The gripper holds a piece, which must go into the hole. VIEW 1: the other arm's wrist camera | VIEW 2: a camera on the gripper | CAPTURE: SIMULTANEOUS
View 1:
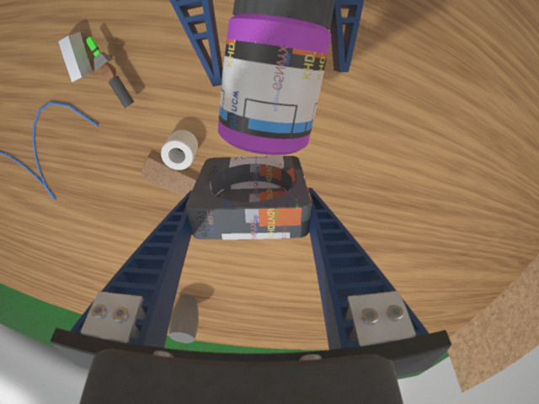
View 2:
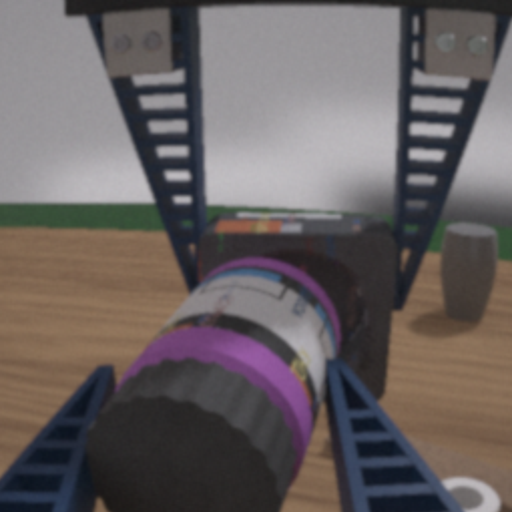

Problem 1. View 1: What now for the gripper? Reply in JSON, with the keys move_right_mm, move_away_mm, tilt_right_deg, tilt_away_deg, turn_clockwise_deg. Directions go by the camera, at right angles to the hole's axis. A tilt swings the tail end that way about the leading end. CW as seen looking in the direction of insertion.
{"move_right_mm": -5.9, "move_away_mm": 11.1, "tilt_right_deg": -9, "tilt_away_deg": 2, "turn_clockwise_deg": 0}
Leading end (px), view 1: [262, 137]
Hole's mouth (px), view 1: [250, 177]
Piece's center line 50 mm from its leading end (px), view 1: [282, 13]
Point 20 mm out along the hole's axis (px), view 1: [248, 137]
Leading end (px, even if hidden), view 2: [264, 327]
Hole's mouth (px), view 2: [295, 323]
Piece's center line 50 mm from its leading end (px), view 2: [195, 452]
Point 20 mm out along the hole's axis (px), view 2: [291, 360]
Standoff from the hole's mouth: 23.5 mm
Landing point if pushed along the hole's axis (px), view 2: [272, 287]
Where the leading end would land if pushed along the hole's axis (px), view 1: [264, 188]
